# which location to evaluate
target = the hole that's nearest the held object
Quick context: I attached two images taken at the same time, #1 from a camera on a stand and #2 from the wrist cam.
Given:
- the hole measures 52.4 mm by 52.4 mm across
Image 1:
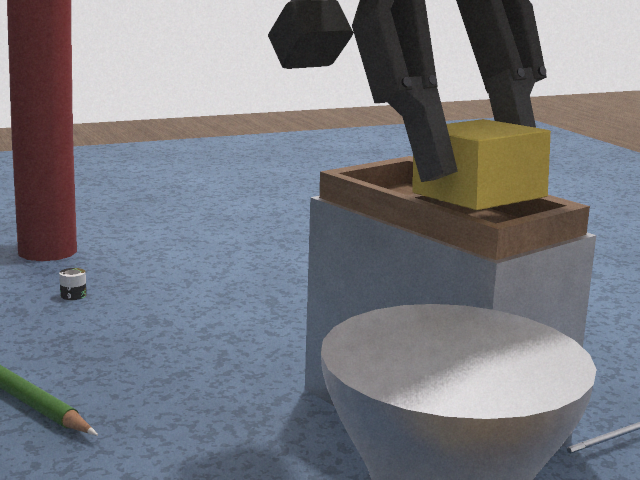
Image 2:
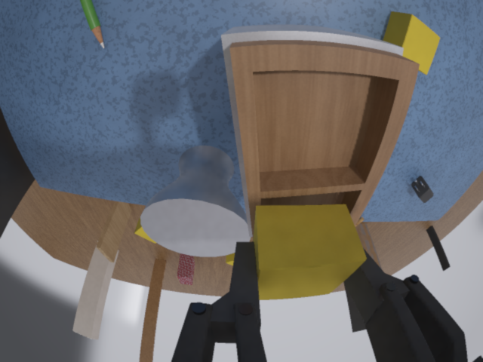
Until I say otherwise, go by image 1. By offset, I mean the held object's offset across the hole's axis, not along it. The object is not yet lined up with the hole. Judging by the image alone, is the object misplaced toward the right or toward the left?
Toward the left
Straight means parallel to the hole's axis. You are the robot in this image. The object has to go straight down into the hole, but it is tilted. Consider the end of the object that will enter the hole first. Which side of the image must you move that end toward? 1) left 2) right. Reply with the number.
1
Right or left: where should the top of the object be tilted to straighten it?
right
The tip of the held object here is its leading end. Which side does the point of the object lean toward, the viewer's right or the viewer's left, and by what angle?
The viewer's right, 3.0°
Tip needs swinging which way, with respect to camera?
Away from the camera.
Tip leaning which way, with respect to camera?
Toward the camera.
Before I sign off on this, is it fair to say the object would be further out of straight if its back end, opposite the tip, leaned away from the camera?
Yes
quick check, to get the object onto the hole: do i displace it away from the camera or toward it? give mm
away from the camera, 6 mm
